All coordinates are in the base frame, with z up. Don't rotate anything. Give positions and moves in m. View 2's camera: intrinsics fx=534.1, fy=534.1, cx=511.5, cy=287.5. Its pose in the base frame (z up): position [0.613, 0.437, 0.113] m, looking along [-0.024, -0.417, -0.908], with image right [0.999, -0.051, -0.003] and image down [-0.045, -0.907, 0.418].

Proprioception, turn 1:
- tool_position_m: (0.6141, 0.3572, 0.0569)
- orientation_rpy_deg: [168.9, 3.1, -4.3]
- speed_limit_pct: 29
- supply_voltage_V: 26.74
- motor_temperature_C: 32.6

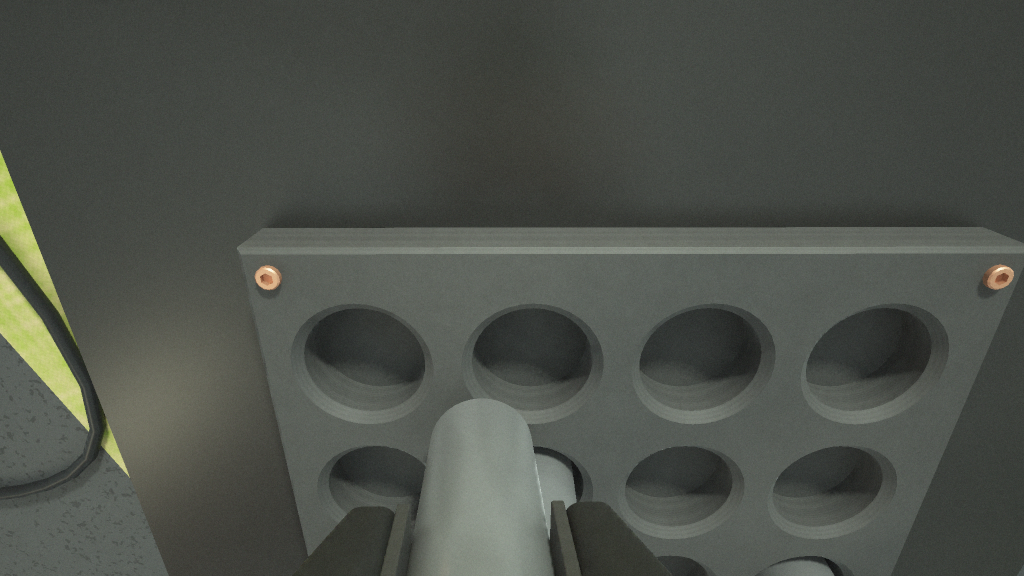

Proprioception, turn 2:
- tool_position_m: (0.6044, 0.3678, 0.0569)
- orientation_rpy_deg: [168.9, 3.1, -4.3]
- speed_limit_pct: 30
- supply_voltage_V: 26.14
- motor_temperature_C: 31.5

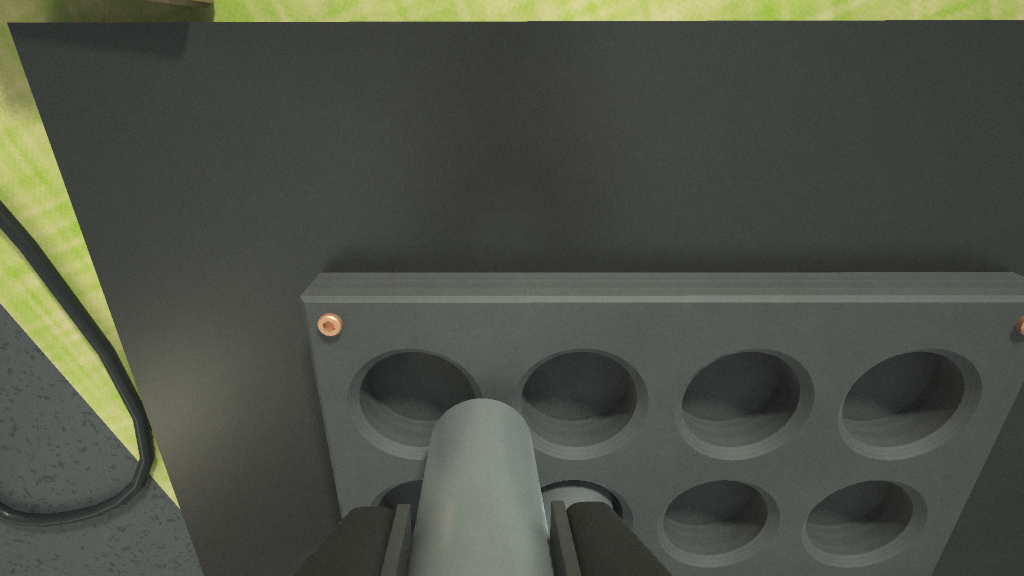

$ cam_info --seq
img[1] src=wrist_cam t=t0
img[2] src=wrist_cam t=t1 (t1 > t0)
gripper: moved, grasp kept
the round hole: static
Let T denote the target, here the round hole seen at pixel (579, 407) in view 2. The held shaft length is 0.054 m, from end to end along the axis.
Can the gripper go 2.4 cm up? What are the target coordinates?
(0.6044, 0.3678, 0.0809)

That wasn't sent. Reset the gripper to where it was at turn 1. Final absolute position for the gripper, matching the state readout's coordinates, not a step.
(0.6141, 0.3572, 0.0569)
